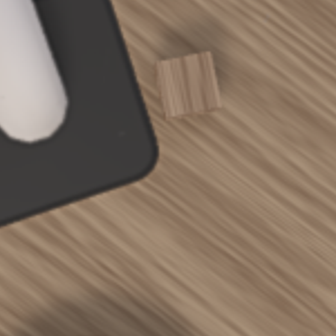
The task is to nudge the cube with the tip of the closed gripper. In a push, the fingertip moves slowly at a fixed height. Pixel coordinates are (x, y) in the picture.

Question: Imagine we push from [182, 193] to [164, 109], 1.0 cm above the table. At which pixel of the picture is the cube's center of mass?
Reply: [187, 86]

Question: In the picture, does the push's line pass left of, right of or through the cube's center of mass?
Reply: Left of it

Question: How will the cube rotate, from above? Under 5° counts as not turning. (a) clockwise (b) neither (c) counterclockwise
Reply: a
